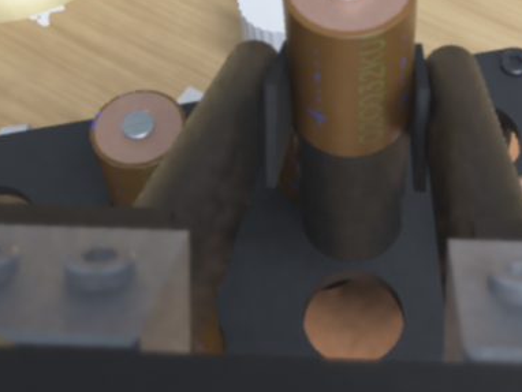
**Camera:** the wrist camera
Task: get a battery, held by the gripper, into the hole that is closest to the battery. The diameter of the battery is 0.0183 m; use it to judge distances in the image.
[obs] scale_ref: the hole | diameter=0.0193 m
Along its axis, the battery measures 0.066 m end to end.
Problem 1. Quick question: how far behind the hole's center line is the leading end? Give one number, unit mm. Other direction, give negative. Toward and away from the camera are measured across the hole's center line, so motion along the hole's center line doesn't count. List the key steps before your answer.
Leading end at (352, 216), hole at (353, 315)
Gap along the axis ≈ 23.8 mm
Pushed straight in, it lands at (353, 277)
Its miss has a component of 38.2 px away from the viewer
Scale that way ≈ 4.77 px/mm
Offset = 38.2 / 4.77 = 8.0 mm
=> 8.0
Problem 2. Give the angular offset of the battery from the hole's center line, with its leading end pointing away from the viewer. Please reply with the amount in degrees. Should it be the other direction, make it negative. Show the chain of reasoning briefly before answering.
If it were straight, the battery would be seen about 30° from end-on
It's seen about 28° from end-on
Its top leans 30 - 28 = 2° toward the viewer, so its leading end points away from the viewer
=> 2
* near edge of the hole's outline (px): (353, 364)
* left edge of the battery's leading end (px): (302, 217)
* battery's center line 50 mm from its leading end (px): (350, 49)
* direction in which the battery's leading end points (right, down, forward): [0.01, 0.62, 0.78]
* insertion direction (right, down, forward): [0.01, 0.64, 0.77]
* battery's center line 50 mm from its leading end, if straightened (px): (351, 41)
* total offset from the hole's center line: 8.0 mm
